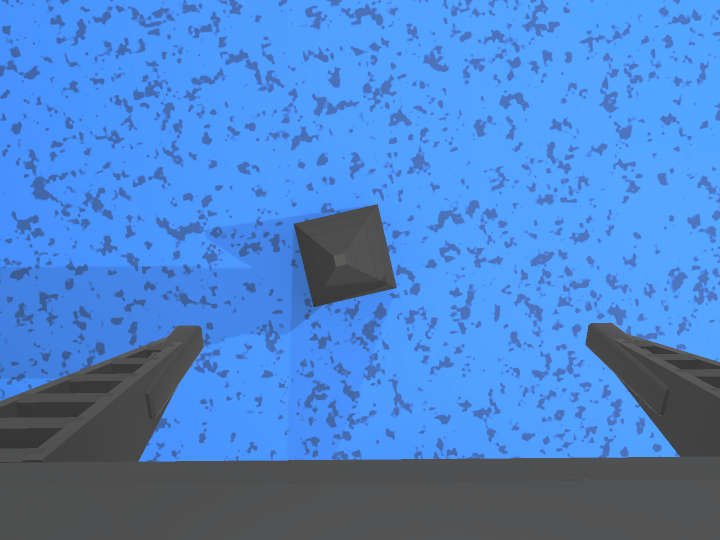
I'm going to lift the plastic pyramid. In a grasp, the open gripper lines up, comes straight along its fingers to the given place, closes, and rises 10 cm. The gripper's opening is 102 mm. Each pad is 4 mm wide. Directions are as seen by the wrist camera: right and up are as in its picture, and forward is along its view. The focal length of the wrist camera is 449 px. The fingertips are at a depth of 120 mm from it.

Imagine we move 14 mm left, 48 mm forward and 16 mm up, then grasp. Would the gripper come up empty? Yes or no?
No
